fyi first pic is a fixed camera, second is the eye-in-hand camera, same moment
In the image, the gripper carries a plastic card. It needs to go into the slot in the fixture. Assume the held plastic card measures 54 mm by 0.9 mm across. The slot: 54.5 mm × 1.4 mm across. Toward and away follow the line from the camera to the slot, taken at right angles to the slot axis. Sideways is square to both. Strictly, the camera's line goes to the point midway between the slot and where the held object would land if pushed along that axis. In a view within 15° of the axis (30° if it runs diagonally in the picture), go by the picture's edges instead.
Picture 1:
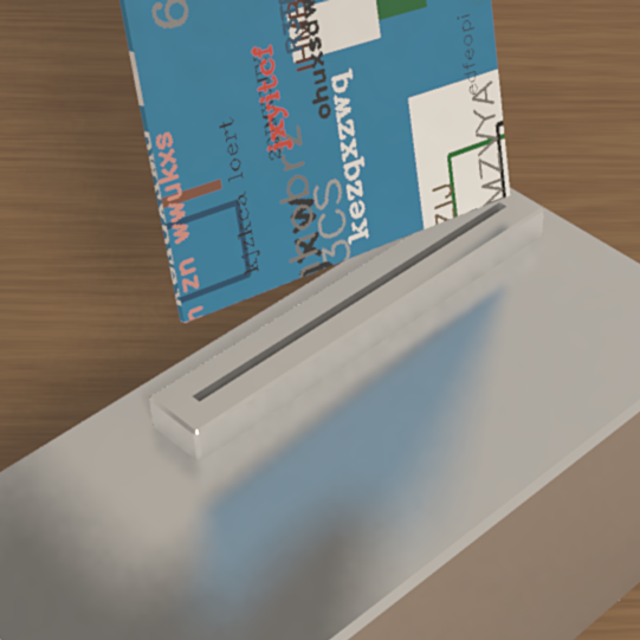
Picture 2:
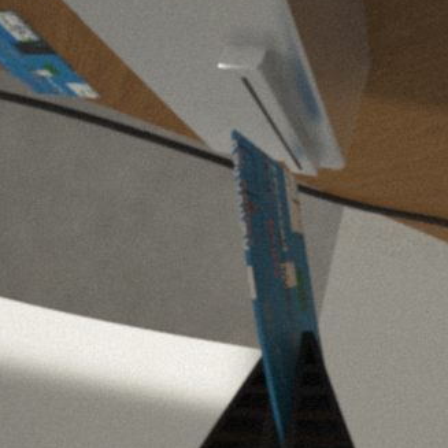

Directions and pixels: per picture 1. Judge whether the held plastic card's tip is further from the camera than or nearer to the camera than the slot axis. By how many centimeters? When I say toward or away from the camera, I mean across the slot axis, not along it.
0.01 cm nearer
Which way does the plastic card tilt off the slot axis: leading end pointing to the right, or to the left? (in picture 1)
right
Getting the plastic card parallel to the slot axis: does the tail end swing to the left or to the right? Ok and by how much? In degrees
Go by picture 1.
6° right
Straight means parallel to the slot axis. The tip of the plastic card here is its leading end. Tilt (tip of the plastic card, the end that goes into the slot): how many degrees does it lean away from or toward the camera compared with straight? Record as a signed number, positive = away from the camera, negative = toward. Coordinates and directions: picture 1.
-21°
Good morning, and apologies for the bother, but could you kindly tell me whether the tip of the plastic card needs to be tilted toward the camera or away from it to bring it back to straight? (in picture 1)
Away
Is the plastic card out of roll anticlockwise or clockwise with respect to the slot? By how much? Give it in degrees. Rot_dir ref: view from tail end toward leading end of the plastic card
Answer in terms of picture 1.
1° clockwise
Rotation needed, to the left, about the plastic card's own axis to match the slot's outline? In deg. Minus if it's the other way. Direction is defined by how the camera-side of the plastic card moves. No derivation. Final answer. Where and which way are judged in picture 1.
-1
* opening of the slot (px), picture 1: (359, 295)
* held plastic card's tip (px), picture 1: (358, 254)
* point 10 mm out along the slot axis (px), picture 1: (358, 233)
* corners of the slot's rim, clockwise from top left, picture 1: (198, 392), (494, 205), (502, 209), (205, 397)
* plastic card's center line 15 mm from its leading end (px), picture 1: (341, 138)
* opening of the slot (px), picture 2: (278, 133)
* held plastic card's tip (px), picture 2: (270, 158)
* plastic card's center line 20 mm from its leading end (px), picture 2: (281, 239)
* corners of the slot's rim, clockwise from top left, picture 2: (241, 79), (247, 80), (303, 169), (298, 169)
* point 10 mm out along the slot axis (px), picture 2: (267, 170)
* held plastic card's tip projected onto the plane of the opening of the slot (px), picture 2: (278, 133)
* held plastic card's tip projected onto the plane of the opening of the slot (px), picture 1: (359, 295)
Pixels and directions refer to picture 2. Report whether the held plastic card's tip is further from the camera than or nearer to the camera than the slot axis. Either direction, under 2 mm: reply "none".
none
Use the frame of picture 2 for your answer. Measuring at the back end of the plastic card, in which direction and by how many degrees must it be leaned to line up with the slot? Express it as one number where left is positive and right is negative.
+22°
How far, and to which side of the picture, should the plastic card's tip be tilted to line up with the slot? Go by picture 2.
22° to the right
